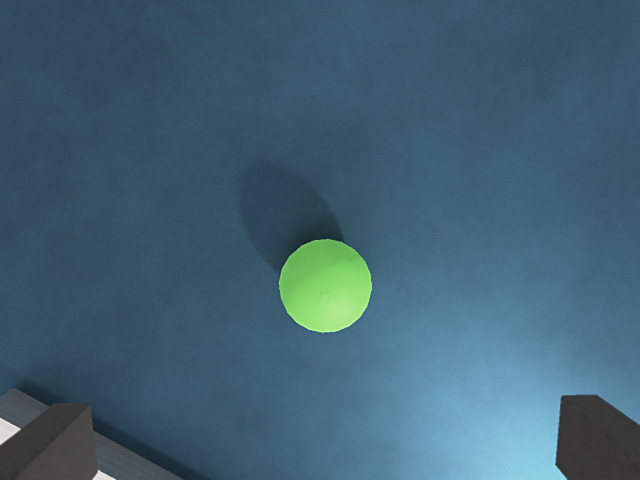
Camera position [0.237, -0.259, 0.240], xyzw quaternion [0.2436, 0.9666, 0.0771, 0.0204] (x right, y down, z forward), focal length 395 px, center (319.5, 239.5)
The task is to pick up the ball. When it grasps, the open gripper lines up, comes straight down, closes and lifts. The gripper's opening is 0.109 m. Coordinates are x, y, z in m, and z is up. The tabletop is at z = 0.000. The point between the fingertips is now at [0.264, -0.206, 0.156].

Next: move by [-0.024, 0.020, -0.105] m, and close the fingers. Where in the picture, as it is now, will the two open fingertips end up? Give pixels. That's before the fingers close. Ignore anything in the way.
[275, 312] and [492, 309]

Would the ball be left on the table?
Yes

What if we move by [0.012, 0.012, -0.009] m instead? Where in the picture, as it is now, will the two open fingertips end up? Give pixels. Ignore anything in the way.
[100, 471] and [513, 464]
